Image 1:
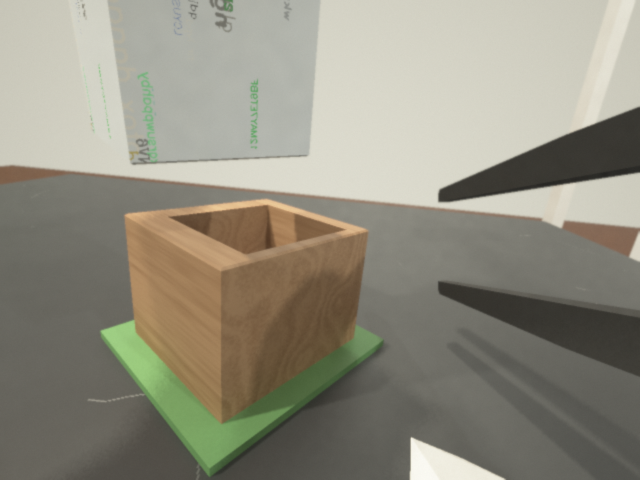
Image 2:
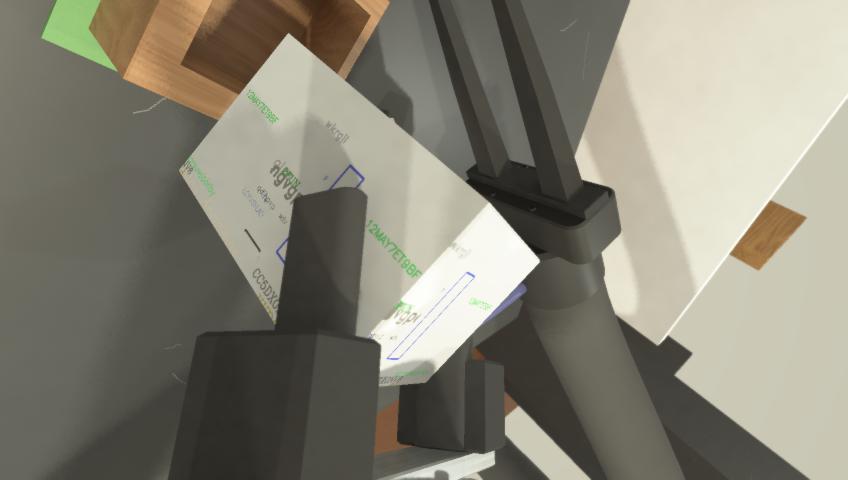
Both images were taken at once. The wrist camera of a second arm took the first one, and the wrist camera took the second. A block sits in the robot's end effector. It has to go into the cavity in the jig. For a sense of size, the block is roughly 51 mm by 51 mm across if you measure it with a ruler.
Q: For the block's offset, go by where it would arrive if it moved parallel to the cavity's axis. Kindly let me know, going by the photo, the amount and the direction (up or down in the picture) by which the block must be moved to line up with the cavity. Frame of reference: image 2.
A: Up, 21.4 mm
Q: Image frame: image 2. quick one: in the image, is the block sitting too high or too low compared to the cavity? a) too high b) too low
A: b
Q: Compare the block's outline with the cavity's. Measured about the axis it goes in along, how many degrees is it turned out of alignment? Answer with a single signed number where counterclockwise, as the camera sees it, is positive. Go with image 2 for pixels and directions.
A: -8 degrees
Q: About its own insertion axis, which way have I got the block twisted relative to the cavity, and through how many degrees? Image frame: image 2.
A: Clockwise, through 8 degrees.
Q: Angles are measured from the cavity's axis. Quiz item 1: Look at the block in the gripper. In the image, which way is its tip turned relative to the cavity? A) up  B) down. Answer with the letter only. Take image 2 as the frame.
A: A
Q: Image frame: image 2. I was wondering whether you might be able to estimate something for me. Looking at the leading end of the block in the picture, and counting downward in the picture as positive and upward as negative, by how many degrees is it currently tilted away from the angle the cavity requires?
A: -6°
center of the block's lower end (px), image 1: (199, 144)
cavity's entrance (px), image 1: (259, 223)
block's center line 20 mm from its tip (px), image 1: (195, 76)
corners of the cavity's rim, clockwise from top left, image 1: (167, 216), (267, 204), (347, 229), (245, 254)
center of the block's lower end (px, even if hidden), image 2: (292, 142)
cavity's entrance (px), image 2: (285, 37)
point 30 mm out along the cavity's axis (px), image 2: (327, 64)
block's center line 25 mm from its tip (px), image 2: (330, 183)
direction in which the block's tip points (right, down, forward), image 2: [-0.62, -0.62, 0.48]
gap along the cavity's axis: 31.0 mm
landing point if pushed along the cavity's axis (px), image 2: (255, 107)
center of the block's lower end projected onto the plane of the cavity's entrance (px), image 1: (201, 235)
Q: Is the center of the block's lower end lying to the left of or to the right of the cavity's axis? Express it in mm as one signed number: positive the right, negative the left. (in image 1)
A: -21.5
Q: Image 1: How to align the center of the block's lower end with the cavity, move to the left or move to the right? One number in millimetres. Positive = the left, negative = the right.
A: -21.5
